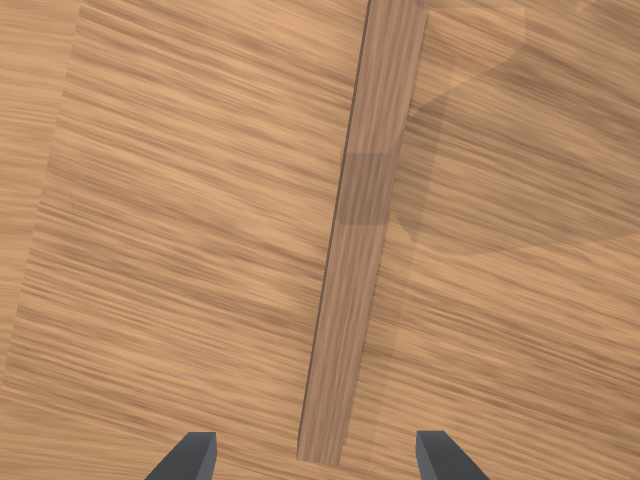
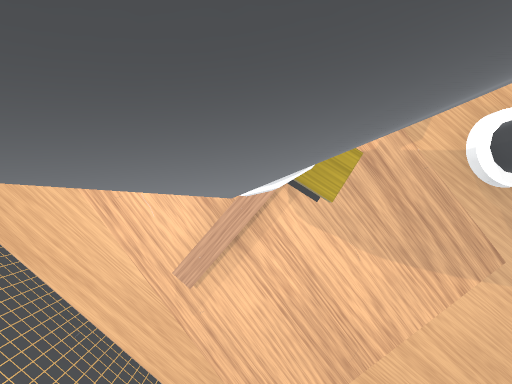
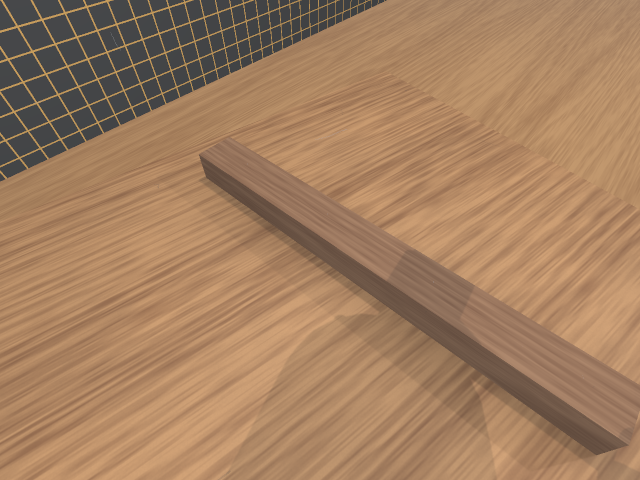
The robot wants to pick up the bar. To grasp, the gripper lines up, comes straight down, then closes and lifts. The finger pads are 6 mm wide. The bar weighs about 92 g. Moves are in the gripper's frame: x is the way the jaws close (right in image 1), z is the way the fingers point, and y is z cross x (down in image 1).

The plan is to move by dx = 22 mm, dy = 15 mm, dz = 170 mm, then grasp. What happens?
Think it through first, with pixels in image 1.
Open fingertips: [318, 258] and [391, 257]
Their height above the table: 10 mm
Way in: clear.
The fingers overlap it by 11 mm from their tips.
Width at the pads: 28 mm
Once gripped, the pads press on it about 10° from head-on.
Weight: about 92 g
Center of mass: [352, 256], 1 mm horizontally from the middle of where it's gripped
The pads can hold that.
Answer: It's held firmly, and lifts cleanly.

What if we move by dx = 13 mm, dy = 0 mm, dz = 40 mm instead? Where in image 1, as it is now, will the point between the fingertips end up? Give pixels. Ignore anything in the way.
[360, 347]

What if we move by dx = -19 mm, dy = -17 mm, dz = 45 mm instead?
[249, 288]

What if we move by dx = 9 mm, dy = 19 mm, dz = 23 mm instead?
[349, 441]

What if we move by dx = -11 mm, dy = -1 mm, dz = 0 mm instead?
[266, 437]

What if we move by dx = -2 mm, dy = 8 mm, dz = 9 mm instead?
[307, 443]
